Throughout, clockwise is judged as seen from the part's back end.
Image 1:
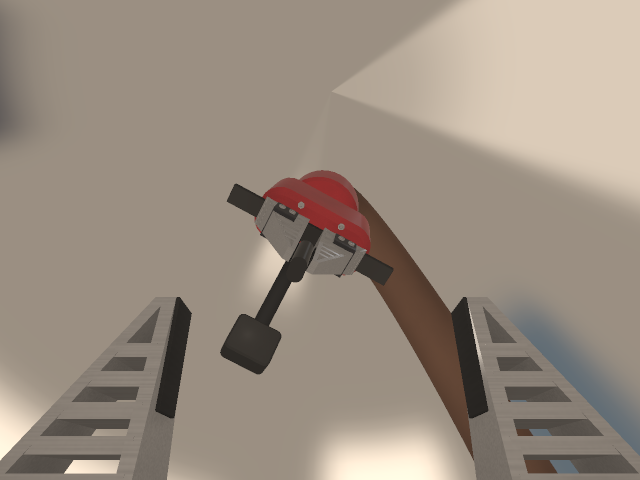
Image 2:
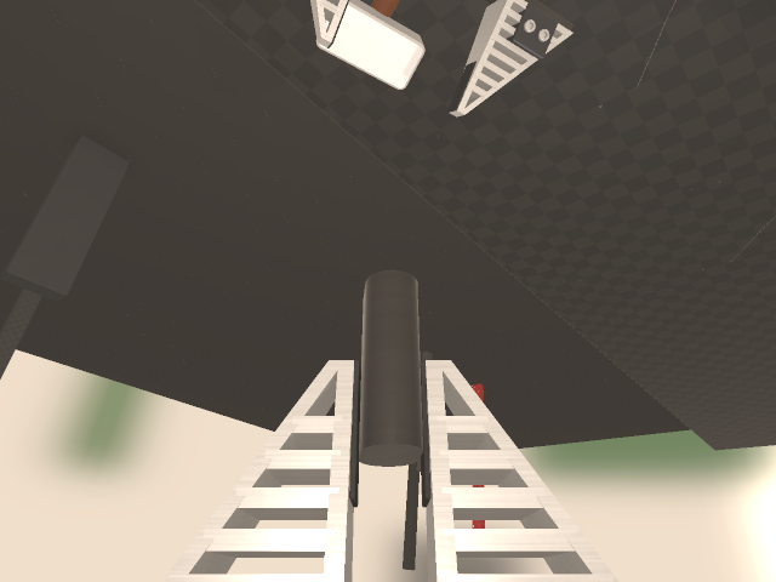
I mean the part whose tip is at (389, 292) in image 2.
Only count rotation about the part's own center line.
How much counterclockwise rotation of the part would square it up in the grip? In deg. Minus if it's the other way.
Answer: 6

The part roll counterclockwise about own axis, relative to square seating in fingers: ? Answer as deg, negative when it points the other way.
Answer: -6
